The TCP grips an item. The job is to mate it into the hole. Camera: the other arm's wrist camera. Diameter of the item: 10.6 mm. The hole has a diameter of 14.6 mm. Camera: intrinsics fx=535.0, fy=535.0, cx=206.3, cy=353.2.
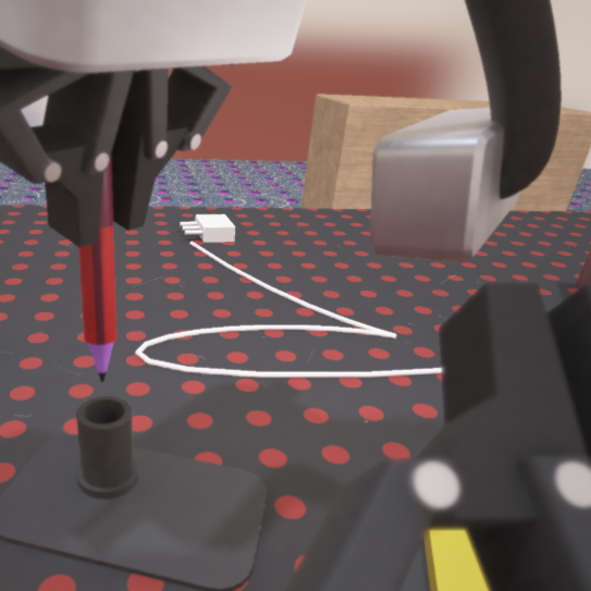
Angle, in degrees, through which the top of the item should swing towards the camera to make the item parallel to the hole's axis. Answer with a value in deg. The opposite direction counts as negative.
+4
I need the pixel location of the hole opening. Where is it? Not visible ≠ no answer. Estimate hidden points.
[104, 411]
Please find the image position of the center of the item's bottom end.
[102, 381]
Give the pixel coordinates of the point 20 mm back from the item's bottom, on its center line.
[100, 328]
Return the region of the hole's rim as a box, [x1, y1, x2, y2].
[83, 399, 124, 424]
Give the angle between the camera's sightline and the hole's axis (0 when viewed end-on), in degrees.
54
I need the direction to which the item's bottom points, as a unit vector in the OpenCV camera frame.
[-0.05, 0.89, 0.44]
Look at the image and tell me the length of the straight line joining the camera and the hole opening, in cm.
19.5 cm
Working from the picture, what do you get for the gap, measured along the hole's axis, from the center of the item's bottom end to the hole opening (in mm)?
12.2
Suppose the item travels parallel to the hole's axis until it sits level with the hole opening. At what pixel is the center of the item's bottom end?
[104, 409]
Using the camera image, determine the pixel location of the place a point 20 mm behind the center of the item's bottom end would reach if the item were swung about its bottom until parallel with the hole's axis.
[99, 329]
